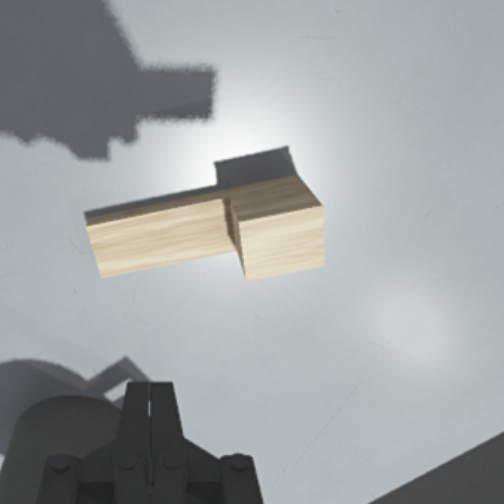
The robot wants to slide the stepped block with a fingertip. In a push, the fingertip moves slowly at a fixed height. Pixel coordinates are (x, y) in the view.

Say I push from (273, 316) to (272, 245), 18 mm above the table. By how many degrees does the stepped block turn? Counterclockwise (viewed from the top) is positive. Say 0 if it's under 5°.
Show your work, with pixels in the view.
In the view, it goes mostly up.
The center of mass is at (232, 229).
The push's line passes right of the center of mass.
Pushing up, right of the center of mass, turns it counterclockwise.
Answer: 10
